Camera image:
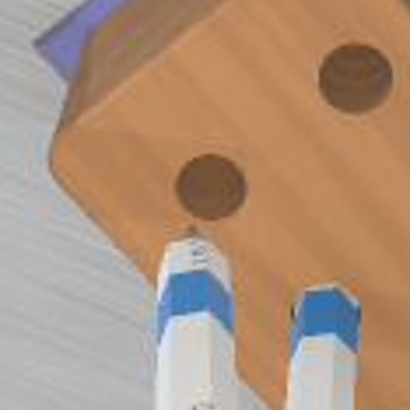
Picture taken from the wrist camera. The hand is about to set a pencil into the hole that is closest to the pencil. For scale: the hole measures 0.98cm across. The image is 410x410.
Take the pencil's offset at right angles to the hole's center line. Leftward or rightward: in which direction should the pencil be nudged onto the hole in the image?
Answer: Rightward

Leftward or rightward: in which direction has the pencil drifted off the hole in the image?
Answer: Leftward

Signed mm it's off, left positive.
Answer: 1.6 mm

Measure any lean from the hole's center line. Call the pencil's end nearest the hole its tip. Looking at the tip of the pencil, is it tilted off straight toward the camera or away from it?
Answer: Away

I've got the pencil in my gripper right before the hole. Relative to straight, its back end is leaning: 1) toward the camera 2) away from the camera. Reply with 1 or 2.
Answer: 1

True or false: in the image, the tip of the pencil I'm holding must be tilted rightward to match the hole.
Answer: True

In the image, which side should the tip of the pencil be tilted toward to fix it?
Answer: Right

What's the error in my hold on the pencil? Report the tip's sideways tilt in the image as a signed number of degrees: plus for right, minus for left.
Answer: -4°
